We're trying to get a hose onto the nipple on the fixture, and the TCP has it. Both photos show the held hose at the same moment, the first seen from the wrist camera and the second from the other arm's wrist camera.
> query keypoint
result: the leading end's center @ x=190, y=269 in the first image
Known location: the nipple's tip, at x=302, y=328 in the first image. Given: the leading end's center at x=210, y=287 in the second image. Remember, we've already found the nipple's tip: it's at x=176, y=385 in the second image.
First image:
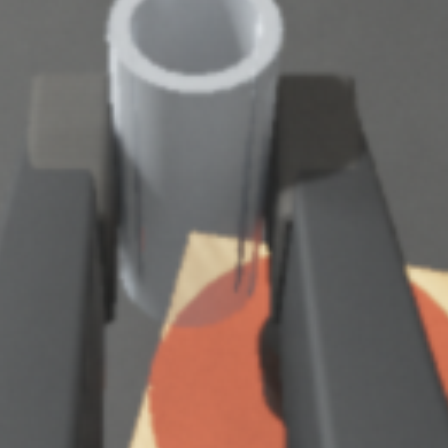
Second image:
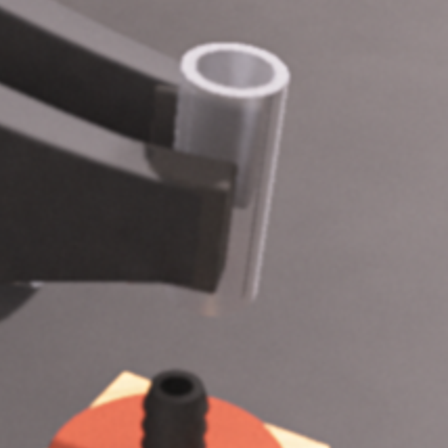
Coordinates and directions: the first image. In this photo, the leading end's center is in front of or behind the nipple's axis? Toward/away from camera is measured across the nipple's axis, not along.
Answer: Behind

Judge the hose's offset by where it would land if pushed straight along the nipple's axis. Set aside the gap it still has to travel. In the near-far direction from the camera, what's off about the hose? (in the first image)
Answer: It's too far from the camera.

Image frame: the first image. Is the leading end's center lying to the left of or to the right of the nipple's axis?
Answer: Left

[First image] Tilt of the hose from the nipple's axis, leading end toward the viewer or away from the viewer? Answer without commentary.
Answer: Toward

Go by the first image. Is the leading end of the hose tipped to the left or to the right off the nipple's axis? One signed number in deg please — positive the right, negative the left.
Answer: -6

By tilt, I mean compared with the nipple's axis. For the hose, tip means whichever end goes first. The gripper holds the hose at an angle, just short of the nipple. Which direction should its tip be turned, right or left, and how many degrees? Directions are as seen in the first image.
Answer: Right, 6 degrees
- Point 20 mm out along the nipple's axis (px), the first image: x=297, y=250
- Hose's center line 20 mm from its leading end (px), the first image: x=192, y=171
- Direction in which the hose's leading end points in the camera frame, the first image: [0.00, 0.62, 0.79]
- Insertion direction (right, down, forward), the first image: [0.11, 0.57, 0.81]
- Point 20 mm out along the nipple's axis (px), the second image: x=182, y=290
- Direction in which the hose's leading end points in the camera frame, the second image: [-0.12, 0.75, 0.64]
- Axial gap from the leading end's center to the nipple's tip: 13.2 mm
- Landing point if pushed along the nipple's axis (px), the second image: x=205, y=346
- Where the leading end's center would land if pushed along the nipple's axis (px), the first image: x=200, y=319

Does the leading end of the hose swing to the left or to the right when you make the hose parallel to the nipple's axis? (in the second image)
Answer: Right

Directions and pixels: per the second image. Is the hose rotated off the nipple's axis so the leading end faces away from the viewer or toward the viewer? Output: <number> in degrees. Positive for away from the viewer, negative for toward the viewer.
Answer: 7
